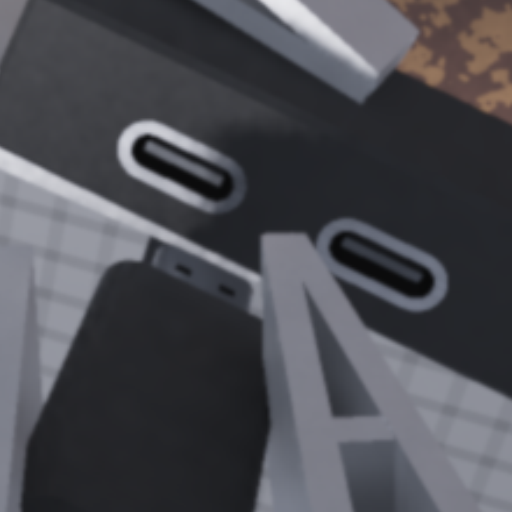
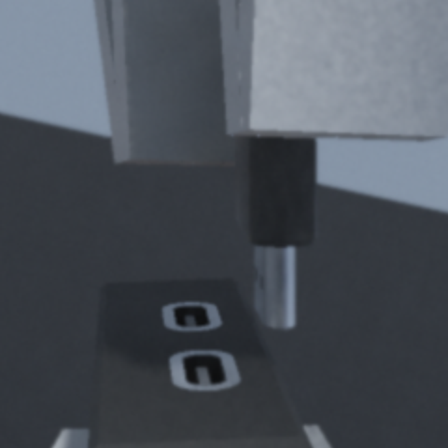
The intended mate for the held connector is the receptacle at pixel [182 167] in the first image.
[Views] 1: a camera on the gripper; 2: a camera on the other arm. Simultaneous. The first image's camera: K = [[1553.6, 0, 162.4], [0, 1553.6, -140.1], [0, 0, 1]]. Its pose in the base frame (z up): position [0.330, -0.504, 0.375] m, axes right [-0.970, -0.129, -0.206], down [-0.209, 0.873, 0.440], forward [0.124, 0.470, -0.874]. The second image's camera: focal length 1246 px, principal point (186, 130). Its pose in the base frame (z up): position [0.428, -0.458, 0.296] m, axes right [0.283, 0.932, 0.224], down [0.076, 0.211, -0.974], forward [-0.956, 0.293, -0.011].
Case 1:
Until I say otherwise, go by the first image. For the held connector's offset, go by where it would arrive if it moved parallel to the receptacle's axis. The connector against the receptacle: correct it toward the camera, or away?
toward the camera
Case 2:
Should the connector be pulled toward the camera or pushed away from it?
pulled
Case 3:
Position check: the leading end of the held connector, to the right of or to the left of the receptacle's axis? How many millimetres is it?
4.4 mm right
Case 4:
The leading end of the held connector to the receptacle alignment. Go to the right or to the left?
left
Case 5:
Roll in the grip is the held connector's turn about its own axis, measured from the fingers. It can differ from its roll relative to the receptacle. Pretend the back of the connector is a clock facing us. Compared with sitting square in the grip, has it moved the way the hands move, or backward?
It has moved the way the hands move, 25°.
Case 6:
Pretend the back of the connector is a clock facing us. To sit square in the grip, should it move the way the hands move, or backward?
It should move backward, 25°.
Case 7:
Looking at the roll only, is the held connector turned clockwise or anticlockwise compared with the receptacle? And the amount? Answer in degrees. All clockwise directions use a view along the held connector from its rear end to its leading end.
0°
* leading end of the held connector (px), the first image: (204, 273)
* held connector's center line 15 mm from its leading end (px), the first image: (173, 374)
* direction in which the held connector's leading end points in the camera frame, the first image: [0.17, -0.21, 0.96]
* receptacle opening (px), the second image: (203, 369)
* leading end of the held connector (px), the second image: (274, 318)
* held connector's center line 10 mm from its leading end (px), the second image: (274, 195)
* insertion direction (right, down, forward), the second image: [0.03, 1.00, 0.09]
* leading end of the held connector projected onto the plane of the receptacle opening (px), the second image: (275, 349)
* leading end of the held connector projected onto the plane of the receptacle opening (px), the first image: (209, 258)
